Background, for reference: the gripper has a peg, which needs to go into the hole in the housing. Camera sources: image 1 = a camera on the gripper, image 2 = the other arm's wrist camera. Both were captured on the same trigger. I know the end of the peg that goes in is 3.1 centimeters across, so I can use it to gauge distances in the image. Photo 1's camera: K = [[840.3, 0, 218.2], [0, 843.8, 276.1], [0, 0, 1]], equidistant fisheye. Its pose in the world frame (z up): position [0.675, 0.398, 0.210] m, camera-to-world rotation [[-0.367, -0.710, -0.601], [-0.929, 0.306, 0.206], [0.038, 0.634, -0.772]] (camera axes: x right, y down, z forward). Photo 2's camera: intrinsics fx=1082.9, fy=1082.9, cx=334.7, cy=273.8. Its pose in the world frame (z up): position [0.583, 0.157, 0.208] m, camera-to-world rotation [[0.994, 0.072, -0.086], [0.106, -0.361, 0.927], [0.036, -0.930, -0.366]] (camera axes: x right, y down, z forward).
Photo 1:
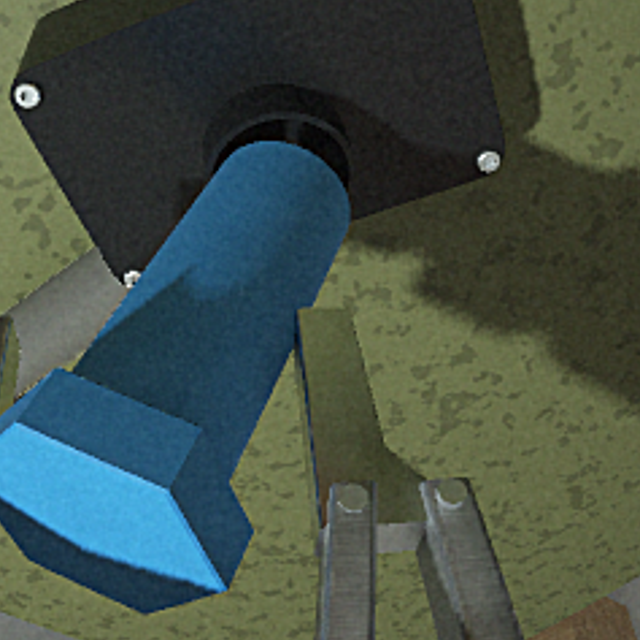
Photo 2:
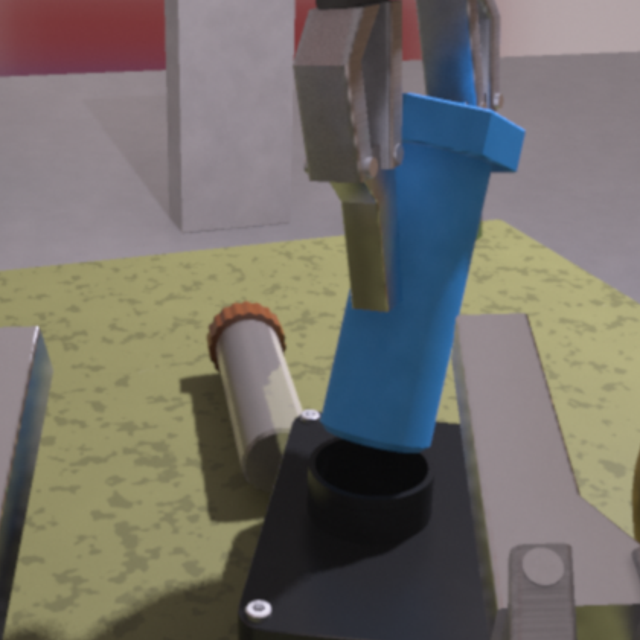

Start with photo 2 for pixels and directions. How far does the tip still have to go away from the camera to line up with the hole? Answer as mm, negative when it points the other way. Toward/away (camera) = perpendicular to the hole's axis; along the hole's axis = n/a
0.0
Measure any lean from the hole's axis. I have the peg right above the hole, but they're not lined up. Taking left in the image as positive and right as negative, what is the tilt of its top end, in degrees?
-9°
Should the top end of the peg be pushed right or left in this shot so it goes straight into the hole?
Left.
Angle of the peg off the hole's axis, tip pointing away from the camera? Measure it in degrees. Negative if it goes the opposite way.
-22
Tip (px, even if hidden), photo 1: x=284, y=199
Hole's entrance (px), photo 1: x=281, y=179
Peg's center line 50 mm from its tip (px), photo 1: x=196, y=347
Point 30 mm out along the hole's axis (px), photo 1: x=295, y=261
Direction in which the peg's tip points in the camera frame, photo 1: [0.37, -0.59, 0.72]
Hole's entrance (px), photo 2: x=371, y=464
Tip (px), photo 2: x=373, y=439
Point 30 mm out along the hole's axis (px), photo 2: x=377, y=367
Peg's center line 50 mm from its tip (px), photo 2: x=413, y=261
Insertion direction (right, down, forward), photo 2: [-0.04, 0.93, 0.37]
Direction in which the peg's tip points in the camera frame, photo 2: [-0.22, 0.98, 0.00]
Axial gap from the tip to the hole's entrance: 7.9 mm
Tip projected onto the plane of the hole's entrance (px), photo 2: x=372, y=464
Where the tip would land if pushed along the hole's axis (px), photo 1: x=281, y=179
